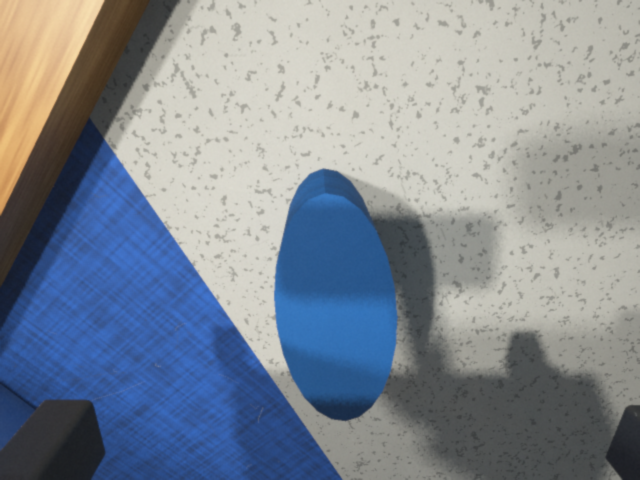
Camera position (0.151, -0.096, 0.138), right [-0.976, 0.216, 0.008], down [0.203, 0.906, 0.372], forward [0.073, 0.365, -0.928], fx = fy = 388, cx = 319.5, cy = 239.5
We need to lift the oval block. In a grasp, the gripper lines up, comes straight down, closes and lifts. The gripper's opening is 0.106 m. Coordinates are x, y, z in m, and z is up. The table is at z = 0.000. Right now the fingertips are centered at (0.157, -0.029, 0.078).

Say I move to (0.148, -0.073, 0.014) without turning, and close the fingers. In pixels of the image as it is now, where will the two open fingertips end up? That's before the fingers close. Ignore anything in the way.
(172, 153) and (507, 160)

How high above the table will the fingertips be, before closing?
0.014 m

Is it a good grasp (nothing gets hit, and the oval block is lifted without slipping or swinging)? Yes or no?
No

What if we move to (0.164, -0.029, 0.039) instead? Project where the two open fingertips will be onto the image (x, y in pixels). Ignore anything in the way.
(145, 324) and (498, 329)

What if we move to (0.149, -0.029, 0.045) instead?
(186, 327) and (559, 332)
